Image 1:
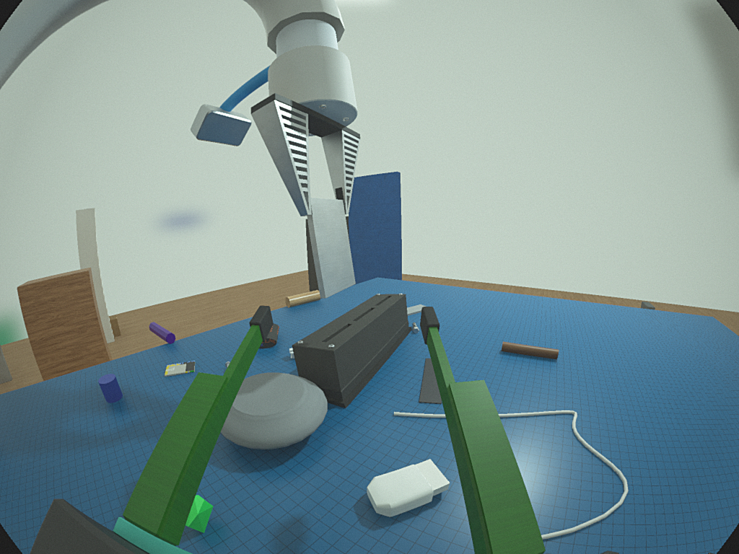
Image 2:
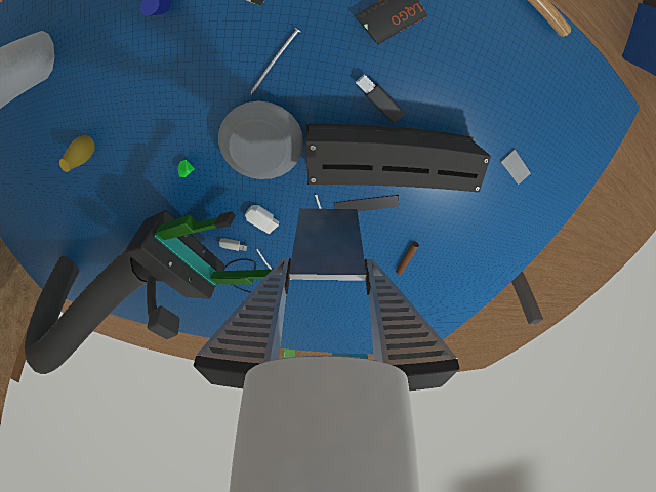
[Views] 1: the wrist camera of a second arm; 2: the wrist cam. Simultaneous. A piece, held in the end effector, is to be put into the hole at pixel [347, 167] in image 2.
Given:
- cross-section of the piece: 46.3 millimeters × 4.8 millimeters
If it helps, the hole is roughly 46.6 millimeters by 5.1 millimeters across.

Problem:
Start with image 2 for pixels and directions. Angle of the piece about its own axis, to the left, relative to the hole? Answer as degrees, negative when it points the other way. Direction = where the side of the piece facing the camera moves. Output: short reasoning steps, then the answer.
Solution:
Across its tip, its midline runs from [300, 210] to [356, 211]
Matched to the hole, that would run from [300, 210] to [356, 211]
So it's rolled about 0°
Answer: 0

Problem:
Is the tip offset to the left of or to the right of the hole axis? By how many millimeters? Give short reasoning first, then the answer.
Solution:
Tip at [328, 211], hole at [347, 167]
Gap along the axis ≈ 43.2 mm
Pushed straight in, it lands at [328, 185]
Its miss has a component of 20.9 px to the left
Scale that way ≈ 1.08 px/mm
Offset = 20.9 / 1.08 = 19.4 mm
Answer: left, 19.4 mm

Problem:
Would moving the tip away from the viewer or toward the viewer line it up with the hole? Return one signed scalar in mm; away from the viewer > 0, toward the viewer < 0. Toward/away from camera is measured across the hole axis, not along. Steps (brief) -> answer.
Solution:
Image 2: tip at [328, 211], hole at [347, 167]
Image 1: tip at [339, 290], hole at [337, 332]
Let g be the gap along the axis, d the offset away from image 2's camera, and s the offset to the right in image 2
s ≈ -19.4 mm
In image 2 it looks 32.8 mm out along the axis: 0.43 g + 0.9 d + 0.08 s = 32.8
In image 1 it looks 32.2 mm out along the axis: 0.94 g - 0.16 d + 0.29 s = 32.2
Solving: g = 43.2 mm, d = 17.5 mm
Answer: -17.5

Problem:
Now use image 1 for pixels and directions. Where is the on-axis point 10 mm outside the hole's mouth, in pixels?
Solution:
[336, 321]

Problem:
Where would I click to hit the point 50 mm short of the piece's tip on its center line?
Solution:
[329, 227]

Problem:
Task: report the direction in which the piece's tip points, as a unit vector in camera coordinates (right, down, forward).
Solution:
[0.14, 0.98, 0.15]

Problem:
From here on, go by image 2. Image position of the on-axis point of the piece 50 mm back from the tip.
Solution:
[327, 252]

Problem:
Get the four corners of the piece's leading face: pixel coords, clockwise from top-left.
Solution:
[299, 208], [357, 209], [356, 214], [300, 213]

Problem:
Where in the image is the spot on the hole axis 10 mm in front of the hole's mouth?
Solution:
[348, 171]

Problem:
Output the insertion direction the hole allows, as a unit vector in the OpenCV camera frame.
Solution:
[0.00, -0.67, 0.74]

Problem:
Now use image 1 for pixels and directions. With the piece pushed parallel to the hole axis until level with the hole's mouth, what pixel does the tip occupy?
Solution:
[346, 341]
